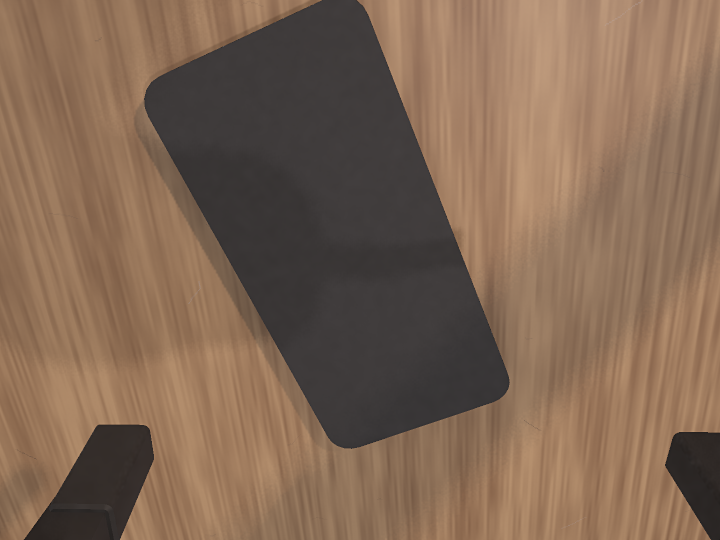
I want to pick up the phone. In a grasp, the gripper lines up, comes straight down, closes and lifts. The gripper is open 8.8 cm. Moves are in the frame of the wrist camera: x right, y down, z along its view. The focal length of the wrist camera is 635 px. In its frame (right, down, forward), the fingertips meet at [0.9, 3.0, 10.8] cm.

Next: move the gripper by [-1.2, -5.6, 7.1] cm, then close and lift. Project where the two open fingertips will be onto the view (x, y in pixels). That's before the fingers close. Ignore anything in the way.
[190, 176] and [502, 181]

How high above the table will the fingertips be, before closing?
1.2 cm

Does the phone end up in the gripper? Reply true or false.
false
